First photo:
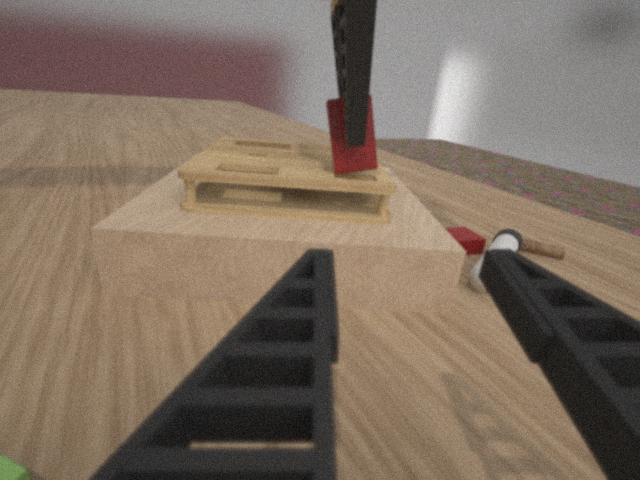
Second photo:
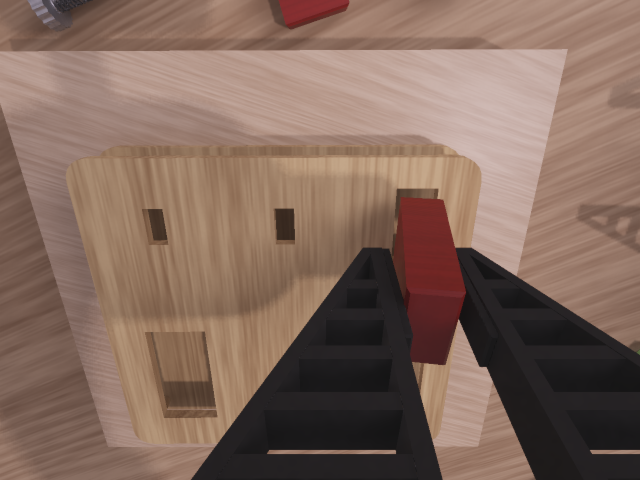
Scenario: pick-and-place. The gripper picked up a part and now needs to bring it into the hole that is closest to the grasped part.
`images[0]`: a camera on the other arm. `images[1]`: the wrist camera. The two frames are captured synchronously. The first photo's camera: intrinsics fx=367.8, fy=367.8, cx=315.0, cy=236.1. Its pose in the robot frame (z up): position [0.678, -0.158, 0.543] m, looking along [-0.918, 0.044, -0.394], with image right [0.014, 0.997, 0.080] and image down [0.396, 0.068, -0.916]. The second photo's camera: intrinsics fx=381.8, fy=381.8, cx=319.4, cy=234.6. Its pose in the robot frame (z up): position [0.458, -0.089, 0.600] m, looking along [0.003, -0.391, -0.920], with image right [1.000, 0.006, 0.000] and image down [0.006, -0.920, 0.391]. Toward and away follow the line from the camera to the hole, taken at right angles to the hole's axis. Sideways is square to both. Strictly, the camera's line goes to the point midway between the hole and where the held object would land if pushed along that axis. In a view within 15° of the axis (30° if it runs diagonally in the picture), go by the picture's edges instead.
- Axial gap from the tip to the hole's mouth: 3 mm
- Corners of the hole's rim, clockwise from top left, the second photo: (396, 188), (438, 188), (429, 261), (391, 261)
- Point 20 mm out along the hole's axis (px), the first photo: (359, 138)
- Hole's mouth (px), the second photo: (413, 226)
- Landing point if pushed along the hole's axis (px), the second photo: (413, 226)
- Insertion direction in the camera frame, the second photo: [0.00, -0.39, 0.92]
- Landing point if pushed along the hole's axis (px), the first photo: (354, 176)
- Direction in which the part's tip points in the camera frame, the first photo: [0.13, 0.96, 0.26]
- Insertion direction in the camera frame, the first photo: [-0.08, 0.92, 0.39]
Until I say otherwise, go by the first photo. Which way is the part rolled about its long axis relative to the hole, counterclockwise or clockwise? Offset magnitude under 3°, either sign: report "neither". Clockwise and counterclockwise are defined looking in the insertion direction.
neither
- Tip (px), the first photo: (355, 171)
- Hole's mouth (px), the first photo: (355, 176)
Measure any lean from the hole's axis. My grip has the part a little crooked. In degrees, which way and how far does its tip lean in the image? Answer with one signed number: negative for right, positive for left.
-13°
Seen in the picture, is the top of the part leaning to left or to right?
left
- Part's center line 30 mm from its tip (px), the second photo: (425, 307)
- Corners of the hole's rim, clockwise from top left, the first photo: (333, 172), (374, 175), (378, 180), (334, 177)
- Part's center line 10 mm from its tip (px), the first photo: (353, 151)
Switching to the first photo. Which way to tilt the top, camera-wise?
Toward the camera.
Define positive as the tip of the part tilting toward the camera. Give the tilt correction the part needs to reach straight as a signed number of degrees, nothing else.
-6
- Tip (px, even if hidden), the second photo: (416, 230)
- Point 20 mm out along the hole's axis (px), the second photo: (432, 257)
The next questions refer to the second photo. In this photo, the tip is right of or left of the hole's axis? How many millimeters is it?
0 mm
